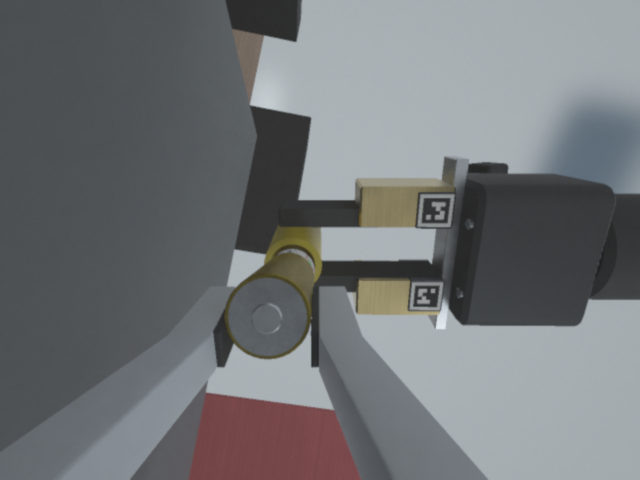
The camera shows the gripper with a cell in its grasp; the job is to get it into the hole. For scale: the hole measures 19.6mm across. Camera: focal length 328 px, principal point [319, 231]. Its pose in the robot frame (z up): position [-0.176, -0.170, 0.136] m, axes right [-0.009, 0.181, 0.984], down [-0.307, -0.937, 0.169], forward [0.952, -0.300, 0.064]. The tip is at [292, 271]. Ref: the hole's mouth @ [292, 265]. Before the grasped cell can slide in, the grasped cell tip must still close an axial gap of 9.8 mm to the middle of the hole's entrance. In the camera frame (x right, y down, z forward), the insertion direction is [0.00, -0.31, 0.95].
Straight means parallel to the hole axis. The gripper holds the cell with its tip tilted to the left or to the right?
The tip is tilted to the right.

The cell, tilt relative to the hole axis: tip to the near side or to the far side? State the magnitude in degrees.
16° to the far side

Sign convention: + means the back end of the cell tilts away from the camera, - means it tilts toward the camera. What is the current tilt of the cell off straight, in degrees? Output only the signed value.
-16

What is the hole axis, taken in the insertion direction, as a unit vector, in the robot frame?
[1.00, 0.00, 0.01]

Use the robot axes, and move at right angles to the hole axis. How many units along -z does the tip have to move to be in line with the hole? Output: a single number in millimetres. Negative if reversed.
0

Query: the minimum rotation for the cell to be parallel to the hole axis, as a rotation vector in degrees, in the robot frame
[0, 3, 16]

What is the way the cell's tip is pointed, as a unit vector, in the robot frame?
[0.96, -0.28, 0.06]

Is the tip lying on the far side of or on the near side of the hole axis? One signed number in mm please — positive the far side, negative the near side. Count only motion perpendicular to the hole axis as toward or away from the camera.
-2

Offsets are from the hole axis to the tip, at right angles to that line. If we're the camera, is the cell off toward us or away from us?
toward us
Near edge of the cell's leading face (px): [296, 249]
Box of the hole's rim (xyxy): [270, 244, 315, 285]
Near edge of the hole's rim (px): [296, 244]
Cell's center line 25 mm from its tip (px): [286, 282]
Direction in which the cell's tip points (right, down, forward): [0.00, -0.03, 1.00]
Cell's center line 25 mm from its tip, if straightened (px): [286, 302]
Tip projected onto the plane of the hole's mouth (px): [294, 261]
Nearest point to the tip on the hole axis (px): [291, 275]
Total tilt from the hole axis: 16°
